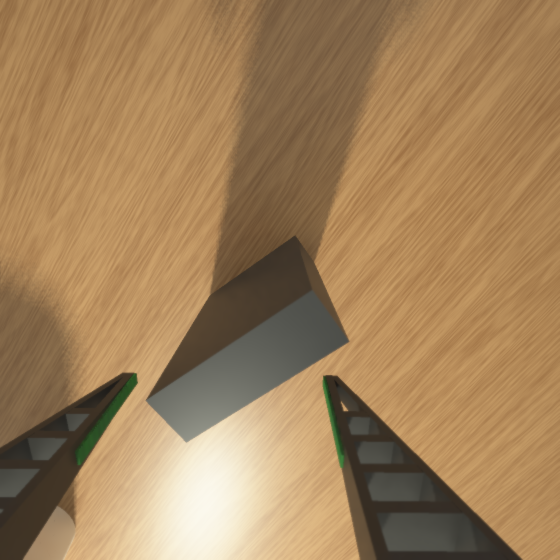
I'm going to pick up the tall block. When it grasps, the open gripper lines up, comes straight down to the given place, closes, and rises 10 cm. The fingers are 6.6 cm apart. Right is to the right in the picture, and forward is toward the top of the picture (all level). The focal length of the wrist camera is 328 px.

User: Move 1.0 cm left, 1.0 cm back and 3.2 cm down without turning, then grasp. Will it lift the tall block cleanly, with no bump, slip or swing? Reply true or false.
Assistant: false

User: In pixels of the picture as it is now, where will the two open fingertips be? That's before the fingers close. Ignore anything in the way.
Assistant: [146, 356] and [290, 358]

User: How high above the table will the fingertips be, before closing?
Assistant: 4.8 cm
